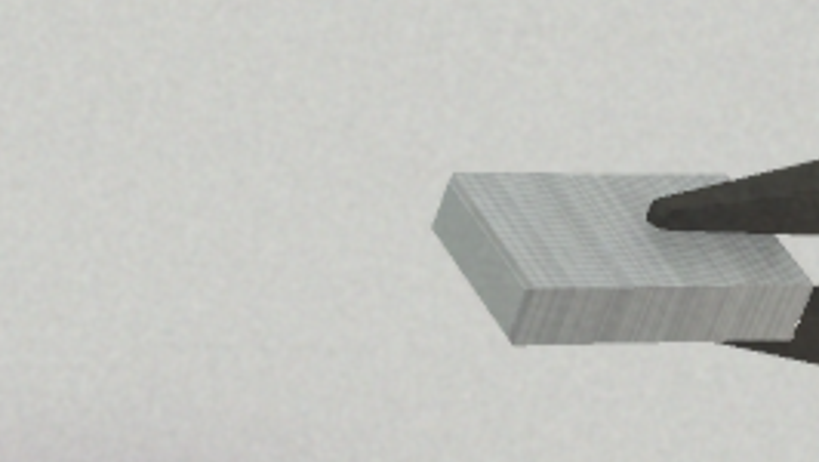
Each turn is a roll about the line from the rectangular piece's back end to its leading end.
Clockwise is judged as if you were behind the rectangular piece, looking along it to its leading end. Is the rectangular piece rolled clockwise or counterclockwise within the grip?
Counterclockwise
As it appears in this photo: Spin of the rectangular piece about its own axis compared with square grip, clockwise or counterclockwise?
Clockwise
